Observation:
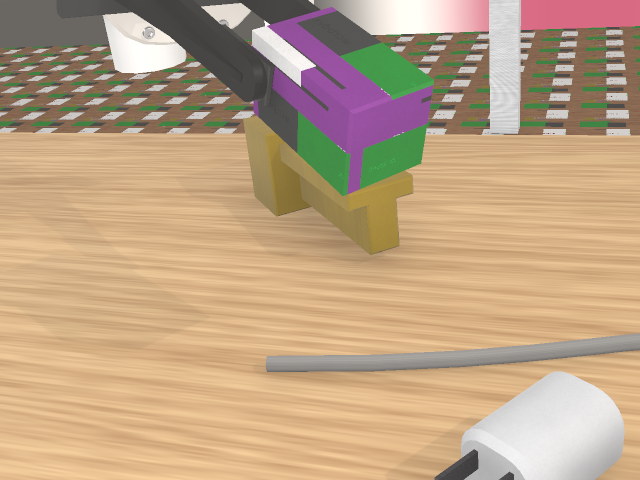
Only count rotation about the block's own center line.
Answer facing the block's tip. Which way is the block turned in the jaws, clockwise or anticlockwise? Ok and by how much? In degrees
9° anticlockwise
